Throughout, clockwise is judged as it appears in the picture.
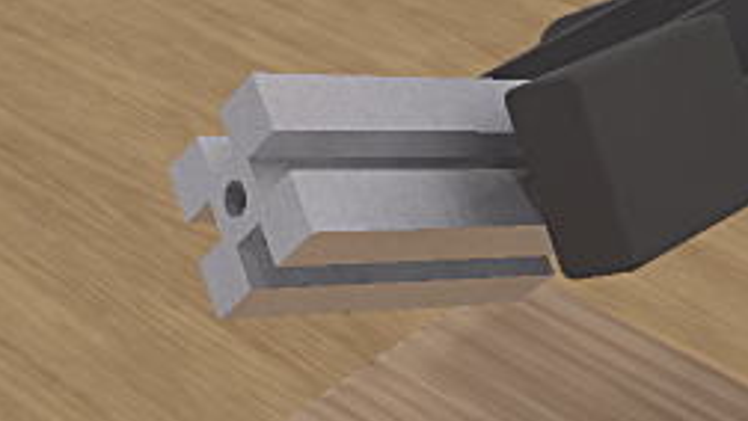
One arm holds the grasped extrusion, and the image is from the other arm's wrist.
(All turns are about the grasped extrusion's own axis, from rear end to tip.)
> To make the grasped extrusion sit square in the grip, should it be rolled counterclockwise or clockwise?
Clockwise
